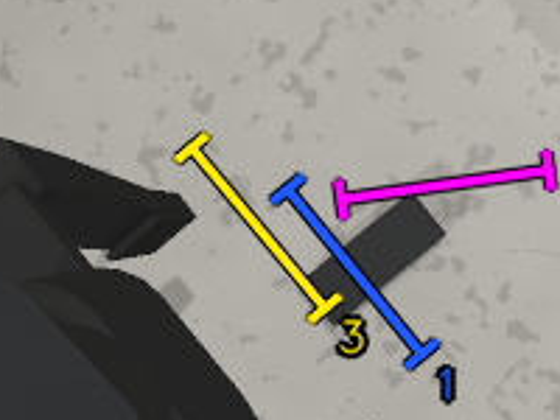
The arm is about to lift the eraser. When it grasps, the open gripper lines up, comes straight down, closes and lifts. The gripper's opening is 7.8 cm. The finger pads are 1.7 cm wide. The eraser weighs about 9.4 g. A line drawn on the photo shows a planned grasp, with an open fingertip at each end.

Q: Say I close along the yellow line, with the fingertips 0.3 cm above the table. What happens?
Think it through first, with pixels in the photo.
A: Open fingertips: [191, 147] and [324, 308]
Way in: a finger hits the eraser at [340, 300].
Answer: A finger hits the eraser on the way in.
